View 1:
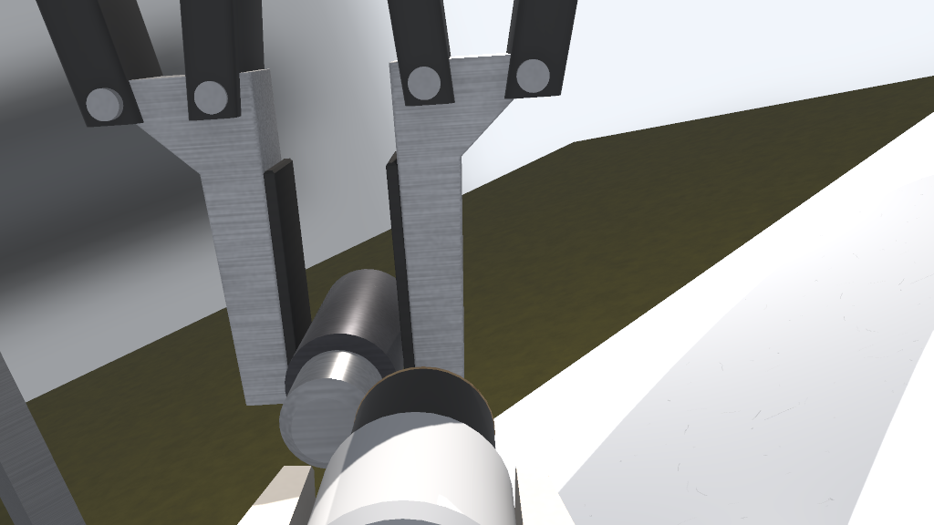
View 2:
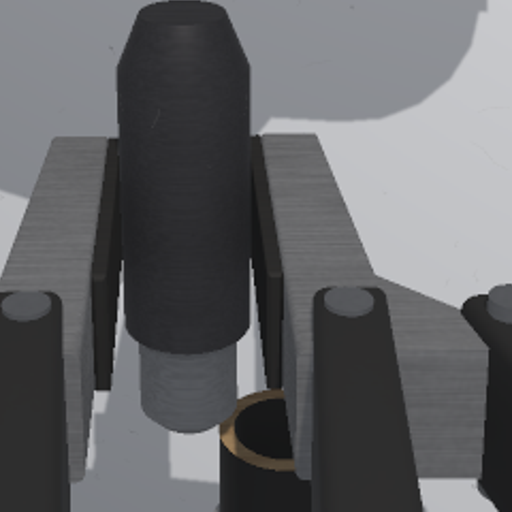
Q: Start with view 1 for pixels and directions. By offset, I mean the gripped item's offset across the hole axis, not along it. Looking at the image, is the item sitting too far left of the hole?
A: Yes

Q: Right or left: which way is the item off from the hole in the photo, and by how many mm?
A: Left, 12 mm

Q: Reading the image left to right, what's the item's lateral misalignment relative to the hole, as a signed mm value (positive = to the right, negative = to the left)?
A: -12 mm

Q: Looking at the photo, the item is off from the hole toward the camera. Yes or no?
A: No

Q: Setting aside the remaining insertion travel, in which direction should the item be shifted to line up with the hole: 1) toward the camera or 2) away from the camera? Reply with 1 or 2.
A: 1
